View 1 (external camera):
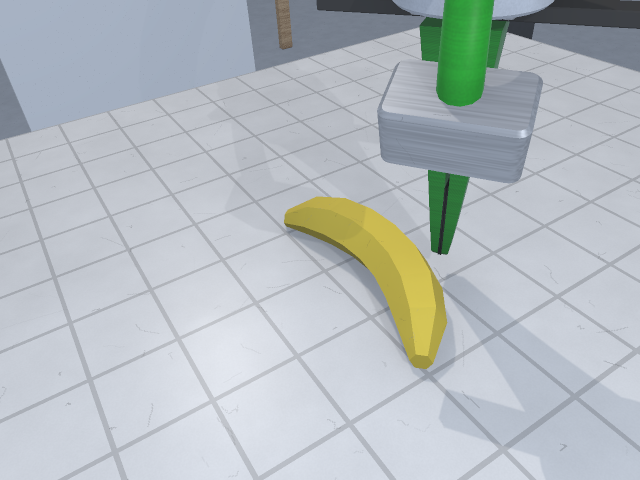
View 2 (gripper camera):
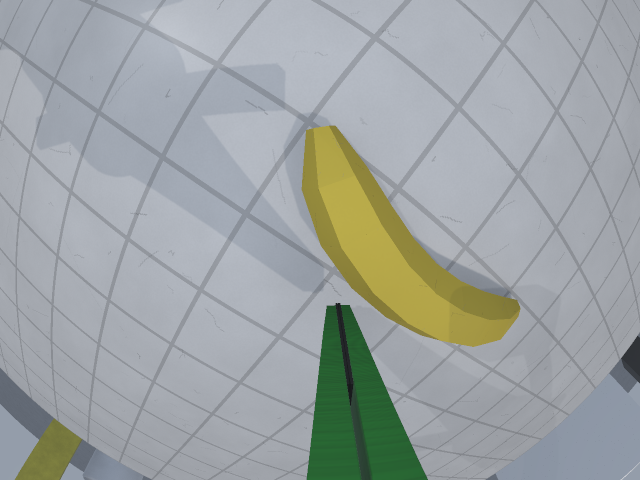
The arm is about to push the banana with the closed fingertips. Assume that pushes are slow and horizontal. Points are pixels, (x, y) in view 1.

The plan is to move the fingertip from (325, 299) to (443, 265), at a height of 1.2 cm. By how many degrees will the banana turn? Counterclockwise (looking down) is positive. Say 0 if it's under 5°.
41
